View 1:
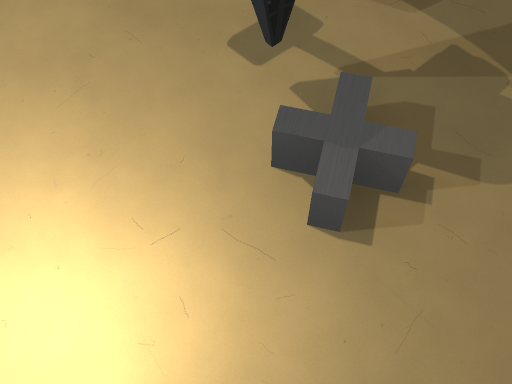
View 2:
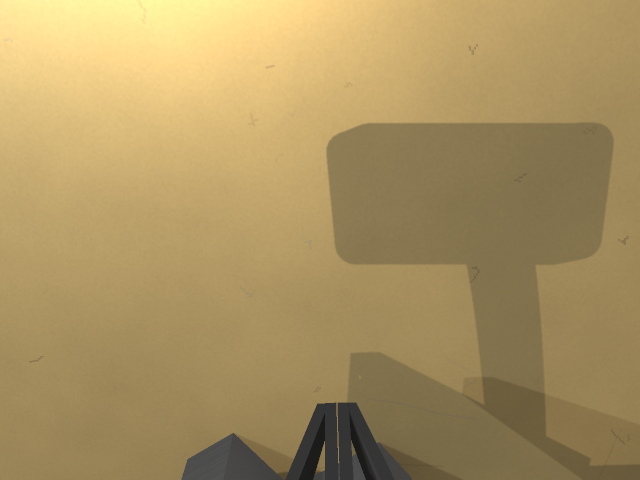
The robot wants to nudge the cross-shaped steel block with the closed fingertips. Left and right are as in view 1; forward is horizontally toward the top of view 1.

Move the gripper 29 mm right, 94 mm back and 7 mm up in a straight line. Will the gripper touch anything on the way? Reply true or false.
false
